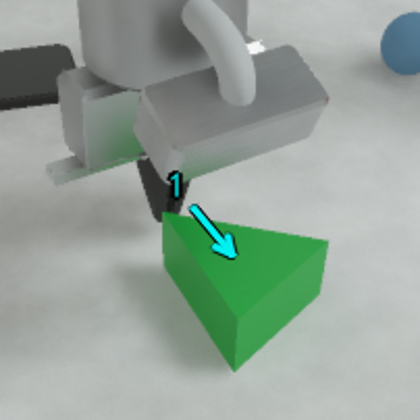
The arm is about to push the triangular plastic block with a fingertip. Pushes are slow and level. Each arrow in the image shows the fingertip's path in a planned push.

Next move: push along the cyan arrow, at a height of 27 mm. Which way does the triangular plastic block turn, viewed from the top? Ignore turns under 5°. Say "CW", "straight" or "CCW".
CCW
